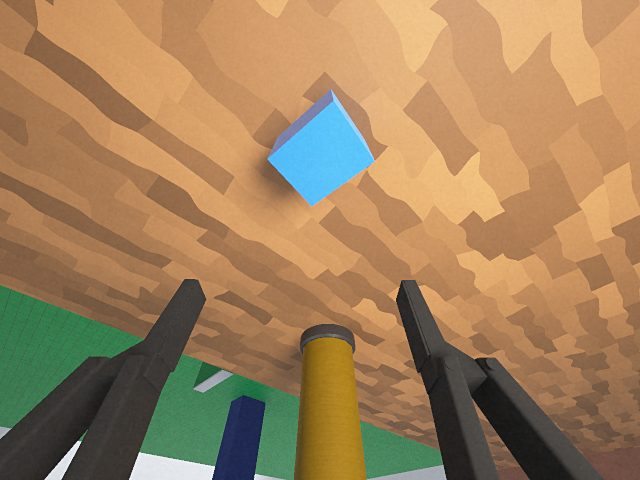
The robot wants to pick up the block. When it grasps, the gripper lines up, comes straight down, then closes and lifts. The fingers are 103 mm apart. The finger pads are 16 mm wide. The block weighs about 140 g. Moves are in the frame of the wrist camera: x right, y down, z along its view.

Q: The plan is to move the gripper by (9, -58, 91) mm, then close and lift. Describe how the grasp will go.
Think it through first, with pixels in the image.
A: Open fingertips: (260, 204) and (376, 204)
Their height above the table: 33 mm
Way in: clear.
Between the pads: nothing. They close 3 mm to the side of it.
Answer: The fingers miss it, and close on air.
